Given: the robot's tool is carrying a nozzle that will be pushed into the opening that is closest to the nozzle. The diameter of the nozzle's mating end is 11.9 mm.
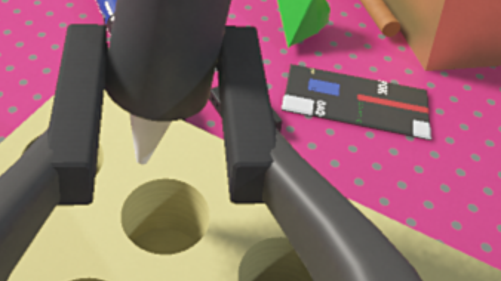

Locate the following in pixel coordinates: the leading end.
(142, 160)
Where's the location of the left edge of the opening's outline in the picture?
(120, 214)
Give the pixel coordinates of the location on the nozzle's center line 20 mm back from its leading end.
(158, 78)
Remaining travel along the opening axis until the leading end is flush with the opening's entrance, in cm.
1.36 cm
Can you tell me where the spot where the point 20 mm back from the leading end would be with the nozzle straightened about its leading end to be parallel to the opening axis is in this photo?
(143, 86)
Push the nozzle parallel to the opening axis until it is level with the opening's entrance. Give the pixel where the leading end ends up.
(141, 205)
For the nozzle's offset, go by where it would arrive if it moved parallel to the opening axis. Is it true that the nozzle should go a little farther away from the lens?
No
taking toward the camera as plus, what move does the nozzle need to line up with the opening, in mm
+2.2 mm
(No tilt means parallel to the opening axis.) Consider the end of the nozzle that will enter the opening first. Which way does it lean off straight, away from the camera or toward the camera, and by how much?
Toward the camera, 8°
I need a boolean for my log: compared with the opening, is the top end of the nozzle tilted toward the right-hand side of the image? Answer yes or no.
yes
